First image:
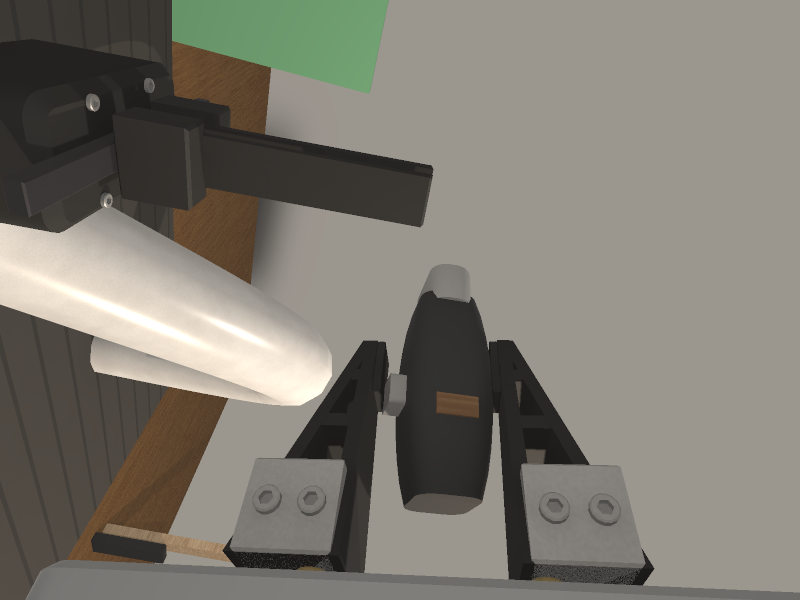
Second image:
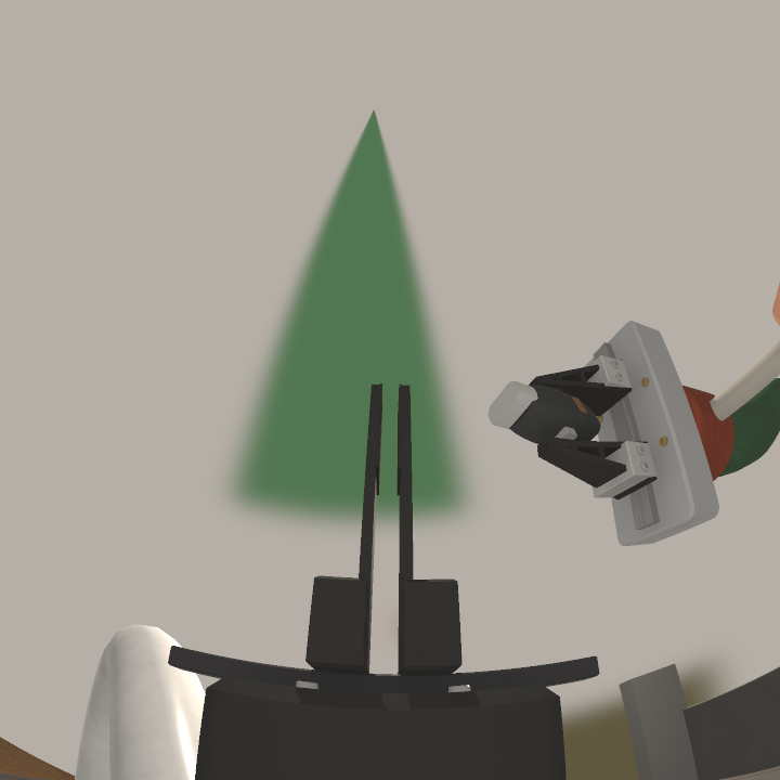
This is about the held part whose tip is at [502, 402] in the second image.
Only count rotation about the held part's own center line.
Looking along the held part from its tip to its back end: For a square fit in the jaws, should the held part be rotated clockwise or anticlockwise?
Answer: Clockwise
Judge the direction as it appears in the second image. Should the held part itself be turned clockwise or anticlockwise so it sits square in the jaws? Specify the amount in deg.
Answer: 17° clockwise
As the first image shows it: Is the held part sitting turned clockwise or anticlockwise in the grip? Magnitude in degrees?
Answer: 17° clockwise
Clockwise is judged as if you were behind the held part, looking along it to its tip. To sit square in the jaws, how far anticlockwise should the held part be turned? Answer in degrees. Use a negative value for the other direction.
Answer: 17
